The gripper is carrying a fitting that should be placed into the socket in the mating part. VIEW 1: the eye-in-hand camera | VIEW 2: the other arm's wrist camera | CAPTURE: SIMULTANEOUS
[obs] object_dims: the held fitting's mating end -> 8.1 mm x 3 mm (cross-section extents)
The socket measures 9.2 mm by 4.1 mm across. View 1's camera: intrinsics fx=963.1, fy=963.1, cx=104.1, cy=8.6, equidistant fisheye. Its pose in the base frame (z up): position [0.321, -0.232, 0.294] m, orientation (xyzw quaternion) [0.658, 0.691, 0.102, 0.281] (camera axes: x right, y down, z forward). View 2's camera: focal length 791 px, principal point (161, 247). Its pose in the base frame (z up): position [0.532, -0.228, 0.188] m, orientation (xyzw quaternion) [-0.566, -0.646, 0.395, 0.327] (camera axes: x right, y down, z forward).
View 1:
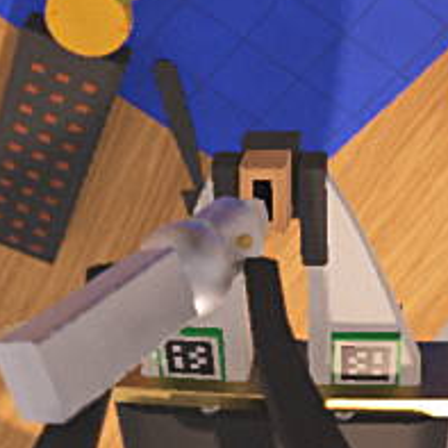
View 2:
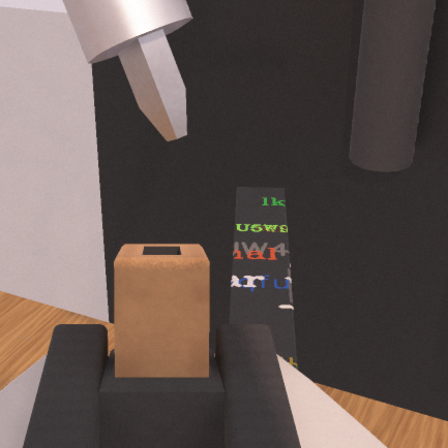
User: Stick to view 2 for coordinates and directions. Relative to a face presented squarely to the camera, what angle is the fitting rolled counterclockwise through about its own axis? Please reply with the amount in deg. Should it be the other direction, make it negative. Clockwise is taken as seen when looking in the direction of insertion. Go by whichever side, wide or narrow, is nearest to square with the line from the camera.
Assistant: 20

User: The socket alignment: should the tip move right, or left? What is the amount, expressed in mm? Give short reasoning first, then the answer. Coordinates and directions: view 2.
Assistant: Tip at (177, 138), socket at (161, 250)
Gap along the axis ≈ 12.3 mm
Pushed straight in, it lands at (176, 247)
Its miss has a component of 14.9 px right
Scale that way ≈ 9.0 px/mm
Offset = 14.9 / 9.0 = 1.7 mm
Answer: left, 1.7 mm

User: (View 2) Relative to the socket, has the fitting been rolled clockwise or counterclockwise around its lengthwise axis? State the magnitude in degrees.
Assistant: counterclockwise, 19°

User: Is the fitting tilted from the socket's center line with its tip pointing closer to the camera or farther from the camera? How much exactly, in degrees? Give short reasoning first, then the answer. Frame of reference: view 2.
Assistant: If it were straight, the fitting would be seen about 92° from end-on
It's seen about 88° from end-on
Its tail end leans 92 - 88 = 4° closer to the camera, so its tip points farther from the camera
Answer: farther, 4°

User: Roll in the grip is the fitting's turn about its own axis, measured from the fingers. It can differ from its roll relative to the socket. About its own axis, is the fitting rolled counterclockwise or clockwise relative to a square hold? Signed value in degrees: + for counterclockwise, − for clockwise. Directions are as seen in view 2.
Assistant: 21

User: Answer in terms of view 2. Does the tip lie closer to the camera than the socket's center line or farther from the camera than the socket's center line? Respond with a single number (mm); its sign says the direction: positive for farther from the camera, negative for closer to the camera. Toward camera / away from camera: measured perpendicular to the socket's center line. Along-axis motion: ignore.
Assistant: 2.7

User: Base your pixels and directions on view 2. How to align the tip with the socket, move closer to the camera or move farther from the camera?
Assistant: closer

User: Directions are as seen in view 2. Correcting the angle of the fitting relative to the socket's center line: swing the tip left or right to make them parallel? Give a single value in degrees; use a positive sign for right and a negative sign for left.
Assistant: -22
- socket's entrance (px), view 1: (262, 201)
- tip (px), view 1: (263, 209)
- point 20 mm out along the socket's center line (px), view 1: (249, 236)
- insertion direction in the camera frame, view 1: [0.28, -0.14, 0.95]
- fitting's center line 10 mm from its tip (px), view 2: (143, 52)
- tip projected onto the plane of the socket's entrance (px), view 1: (270, 189)

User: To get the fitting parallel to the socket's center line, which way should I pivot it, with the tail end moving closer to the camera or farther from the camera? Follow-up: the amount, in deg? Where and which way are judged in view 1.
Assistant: closer, 12°

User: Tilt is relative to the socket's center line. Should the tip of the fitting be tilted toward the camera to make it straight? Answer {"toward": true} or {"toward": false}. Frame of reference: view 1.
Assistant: {"toward": false}
